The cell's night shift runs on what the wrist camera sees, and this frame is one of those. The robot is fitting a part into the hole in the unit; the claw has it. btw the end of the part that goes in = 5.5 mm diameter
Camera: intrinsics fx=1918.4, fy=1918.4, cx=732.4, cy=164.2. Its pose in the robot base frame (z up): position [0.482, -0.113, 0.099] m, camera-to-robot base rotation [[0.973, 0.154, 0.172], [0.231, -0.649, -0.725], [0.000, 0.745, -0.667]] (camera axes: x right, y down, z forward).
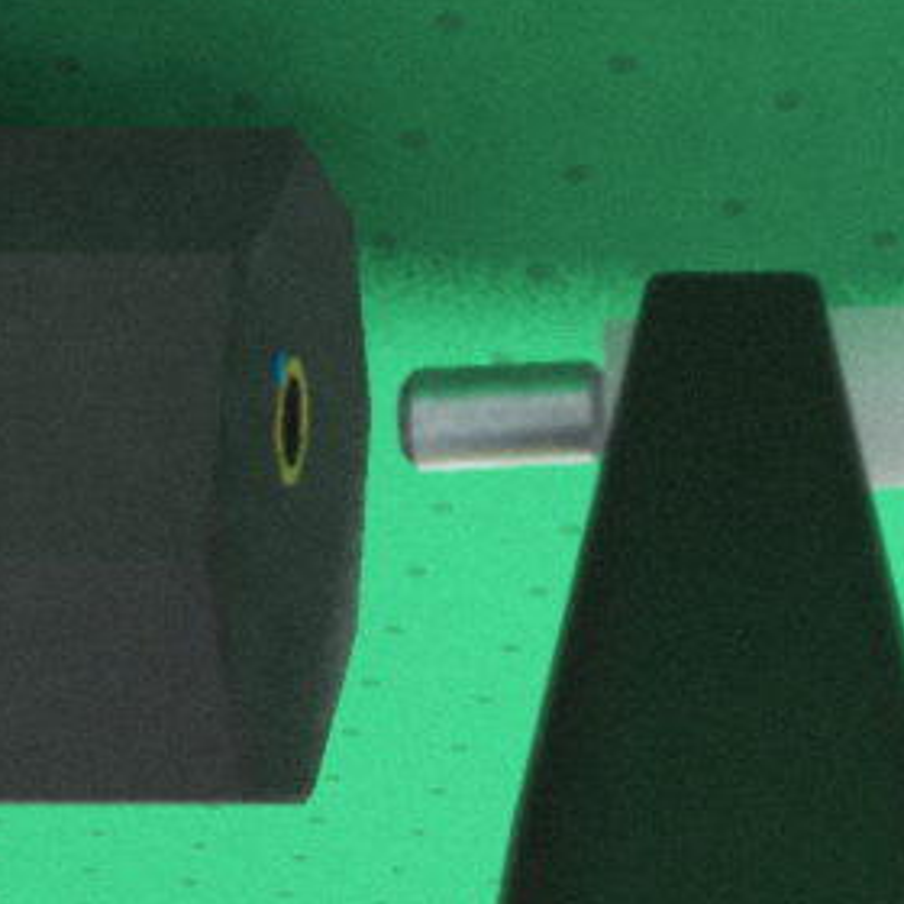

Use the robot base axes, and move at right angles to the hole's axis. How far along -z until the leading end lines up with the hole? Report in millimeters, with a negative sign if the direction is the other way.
11.5

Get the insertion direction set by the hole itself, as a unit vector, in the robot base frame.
[-0.97, -0.23, 0.00]

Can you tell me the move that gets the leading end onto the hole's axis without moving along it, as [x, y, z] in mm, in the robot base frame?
[3.9, -16.6, -11.5]

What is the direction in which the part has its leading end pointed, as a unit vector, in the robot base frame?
[-0.97, -0.23, 0.06]

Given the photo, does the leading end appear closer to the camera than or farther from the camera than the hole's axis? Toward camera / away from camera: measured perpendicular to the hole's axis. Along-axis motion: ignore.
closer

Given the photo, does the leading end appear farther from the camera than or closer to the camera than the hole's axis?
closer
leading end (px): x=402, y=419
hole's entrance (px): x=291, y=421
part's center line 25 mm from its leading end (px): x=866, y=397
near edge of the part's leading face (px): x=397, y=419
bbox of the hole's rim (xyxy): [280, 373, 302, 468]
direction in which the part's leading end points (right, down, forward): [-1.00, 0.04, -0.04]
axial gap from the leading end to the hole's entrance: 10.6 mm
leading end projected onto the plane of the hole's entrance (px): x=204, y=419
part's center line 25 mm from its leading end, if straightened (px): x=868, y=419
